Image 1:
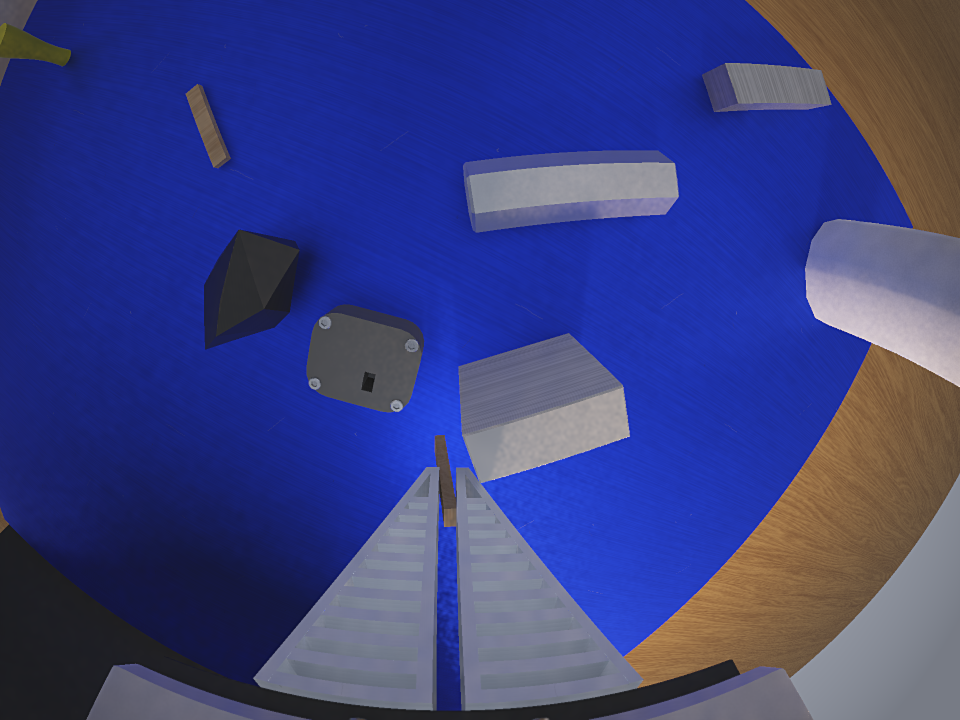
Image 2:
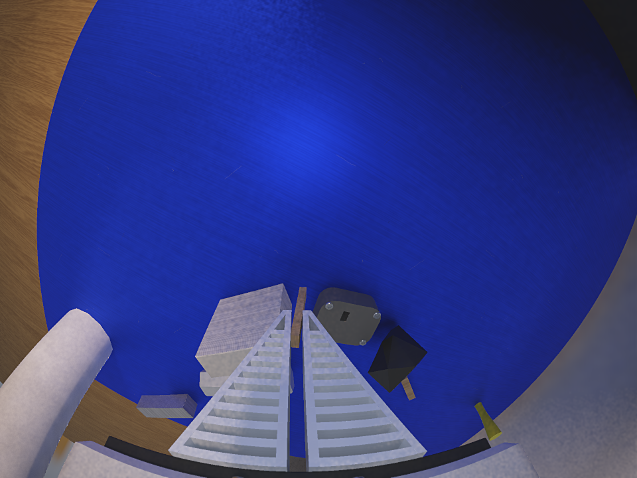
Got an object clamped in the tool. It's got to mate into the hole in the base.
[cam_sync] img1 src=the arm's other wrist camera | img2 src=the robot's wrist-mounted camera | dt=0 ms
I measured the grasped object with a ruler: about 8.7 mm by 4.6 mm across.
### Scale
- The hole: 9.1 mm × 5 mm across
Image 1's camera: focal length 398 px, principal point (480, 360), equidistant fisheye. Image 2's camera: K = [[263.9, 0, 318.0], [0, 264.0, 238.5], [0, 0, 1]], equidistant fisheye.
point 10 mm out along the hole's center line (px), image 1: (363, 390)
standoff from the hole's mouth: 7 mm
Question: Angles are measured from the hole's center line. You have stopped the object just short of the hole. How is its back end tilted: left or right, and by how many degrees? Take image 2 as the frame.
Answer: Left, 5°
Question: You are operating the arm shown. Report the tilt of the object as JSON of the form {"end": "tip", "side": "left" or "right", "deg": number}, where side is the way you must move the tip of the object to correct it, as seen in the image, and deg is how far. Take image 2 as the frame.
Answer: {"end": "tip", "side": "left", "deg": 5}
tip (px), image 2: (302, 292)
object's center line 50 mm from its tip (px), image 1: (450, 516)
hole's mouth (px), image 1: (368, 382)
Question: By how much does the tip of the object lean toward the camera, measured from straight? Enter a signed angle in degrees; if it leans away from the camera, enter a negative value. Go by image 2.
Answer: -2°
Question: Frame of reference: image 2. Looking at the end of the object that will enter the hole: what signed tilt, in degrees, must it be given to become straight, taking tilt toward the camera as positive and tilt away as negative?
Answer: 2°
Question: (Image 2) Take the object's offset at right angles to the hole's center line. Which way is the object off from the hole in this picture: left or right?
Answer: left
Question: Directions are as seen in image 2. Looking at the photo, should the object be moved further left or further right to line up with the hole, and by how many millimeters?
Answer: Further right, 28 mm
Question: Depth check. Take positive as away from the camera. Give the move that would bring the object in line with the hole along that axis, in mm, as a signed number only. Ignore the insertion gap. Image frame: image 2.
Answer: +32
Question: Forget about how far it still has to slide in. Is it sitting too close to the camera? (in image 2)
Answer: Yes
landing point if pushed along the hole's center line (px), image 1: (440, 435)
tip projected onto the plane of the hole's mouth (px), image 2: (302, 287)
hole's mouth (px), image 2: (344, 316)
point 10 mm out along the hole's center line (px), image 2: (346, 324)
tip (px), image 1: (439, 443)
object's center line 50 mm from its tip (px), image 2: (294, 340)
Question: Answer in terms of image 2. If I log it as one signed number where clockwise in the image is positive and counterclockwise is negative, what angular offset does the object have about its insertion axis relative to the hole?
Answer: -14°
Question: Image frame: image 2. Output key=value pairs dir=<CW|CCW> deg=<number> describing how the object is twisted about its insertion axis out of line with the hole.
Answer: dir=CCW deg=14
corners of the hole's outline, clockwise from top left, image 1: (364, 371), (375, 374), (371, 392), (361, 389)
